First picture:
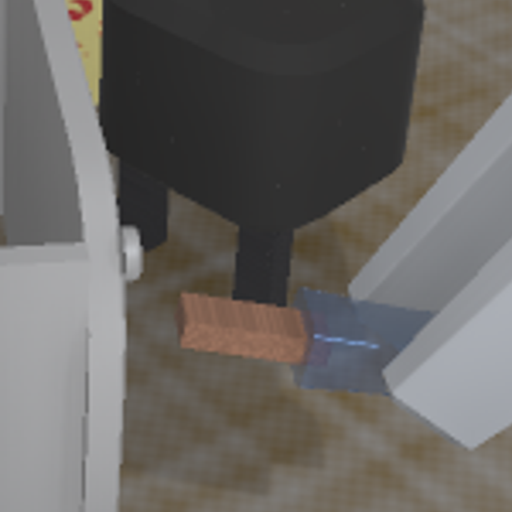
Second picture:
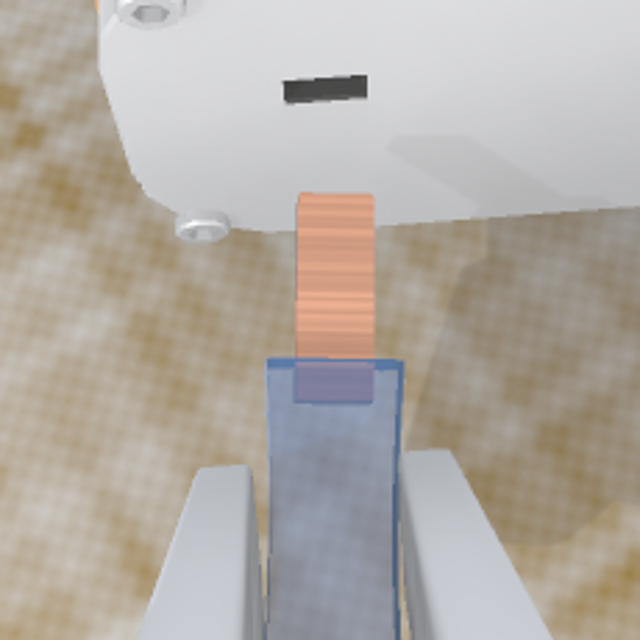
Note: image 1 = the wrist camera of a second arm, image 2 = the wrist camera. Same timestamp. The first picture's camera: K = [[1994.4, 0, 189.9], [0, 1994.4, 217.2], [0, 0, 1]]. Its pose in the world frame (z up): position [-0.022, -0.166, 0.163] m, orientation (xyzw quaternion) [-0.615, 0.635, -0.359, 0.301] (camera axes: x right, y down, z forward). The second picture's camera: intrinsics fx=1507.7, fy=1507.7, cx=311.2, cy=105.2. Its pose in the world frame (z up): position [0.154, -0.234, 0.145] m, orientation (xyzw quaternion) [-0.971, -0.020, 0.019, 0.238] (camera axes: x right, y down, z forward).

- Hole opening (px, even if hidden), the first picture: x=97, y=313
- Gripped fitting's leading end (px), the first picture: x=180, y=319
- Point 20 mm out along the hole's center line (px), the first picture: x=277, y=301
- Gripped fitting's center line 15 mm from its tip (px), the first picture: x=311, y=338
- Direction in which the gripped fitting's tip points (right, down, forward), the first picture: [-0.96, -0.15, -0.22]
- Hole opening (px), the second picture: x=325, y=89
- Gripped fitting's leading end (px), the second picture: x=334, y=197
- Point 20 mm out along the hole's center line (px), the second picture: x=345, y=314
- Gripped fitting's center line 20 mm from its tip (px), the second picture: x=333, y=446
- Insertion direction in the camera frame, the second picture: [-0.07, -0.88, 0.46]
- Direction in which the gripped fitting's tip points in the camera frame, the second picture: [0.01, -0.96, 0.28]
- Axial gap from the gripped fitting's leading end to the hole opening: 9.3 mm
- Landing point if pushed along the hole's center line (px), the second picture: x=326, y=98
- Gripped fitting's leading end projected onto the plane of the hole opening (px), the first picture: x=96, y=324

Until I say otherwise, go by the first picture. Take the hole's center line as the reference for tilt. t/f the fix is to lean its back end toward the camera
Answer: true

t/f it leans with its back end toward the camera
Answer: false

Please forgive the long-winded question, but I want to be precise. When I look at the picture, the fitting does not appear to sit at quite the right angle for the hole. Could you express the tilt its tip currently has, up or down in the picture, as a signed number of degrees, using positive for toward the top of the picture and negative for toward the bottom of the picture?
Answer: +12°

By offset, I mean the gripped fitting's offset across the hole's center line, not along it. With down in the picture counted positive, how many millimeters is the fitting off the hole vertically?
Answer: 1.2 mm

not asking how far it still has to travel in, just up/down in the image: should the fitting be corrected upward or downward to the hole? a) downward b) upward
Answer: b

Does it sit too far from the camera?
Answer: Yes.

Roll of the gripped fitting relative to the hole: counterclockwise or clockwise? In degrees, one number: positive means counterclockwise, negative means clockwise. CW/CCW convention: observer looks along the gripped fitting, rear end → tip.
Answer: -5
